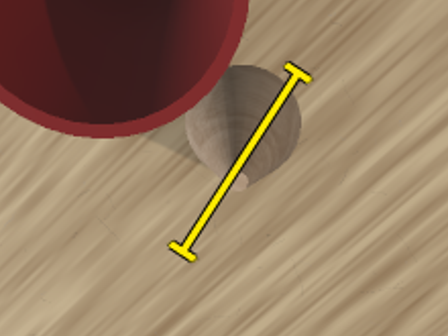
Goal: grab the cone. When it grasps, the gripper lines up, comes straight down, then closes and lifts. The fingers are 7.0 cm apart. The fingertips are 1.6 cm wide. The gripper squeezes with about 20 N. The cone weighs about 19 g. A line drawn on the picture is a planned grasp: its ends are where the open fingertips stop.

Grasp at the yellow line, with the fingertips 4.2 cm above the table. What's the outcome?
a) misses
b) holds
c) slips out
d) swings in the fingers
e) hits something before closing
b
